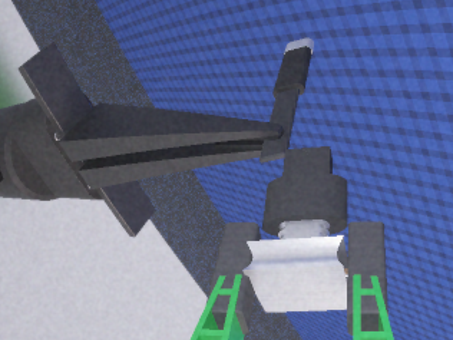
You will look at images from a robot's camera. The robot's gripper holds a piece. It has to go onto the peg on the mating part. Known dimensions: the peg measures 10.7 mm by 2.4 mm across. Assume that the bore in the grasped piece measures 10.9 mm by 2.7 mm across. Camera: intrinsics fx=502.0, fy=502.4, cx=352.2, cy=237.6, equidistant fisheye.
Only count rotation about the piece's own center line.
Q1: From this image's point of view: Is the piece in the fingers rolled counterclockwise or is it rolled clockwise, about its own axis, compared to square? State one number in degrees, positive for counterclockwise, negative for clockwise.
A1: 4

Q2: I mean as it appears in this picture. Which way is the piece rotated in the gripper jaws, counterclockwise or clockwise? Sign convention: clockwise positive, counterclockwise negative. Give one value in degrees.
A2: -4
